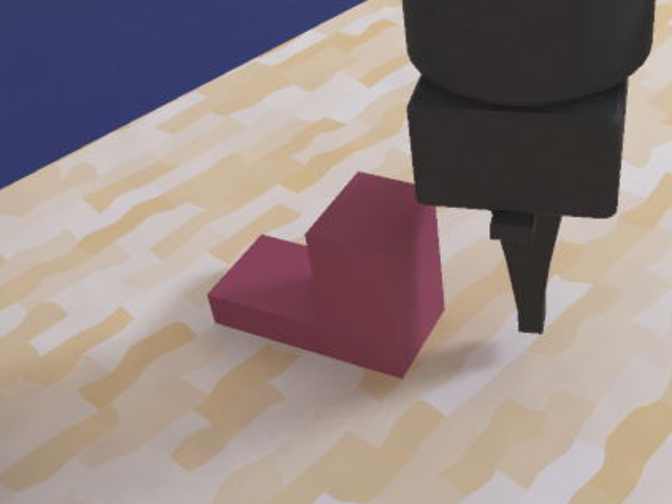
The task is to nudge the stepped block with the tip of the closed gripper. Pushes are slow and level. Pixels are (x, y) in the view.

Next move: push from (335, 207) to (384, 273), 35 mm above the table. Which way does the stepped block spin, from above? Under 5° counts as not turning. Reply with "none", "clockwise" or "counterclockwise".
clockwise

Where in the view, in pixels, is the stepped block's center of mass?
(352, 280)
